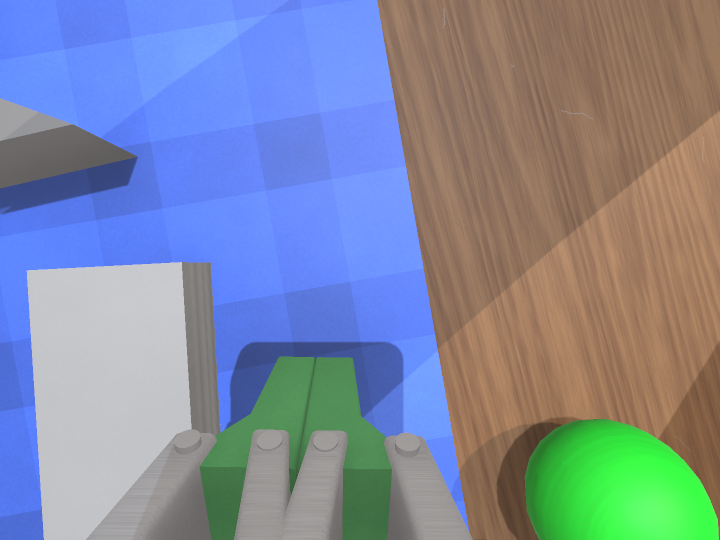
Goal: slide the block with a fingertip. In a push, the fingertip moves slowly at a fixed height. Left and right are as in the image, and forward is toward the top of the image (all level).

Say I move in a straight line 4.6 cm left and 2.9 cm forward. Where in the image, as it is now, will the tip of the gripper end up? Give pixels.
(143, 280)

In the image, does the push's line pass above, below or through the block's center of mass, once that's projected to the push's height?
Above it

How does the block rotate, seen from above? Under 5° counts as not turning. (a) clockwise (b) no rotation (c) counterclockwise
c
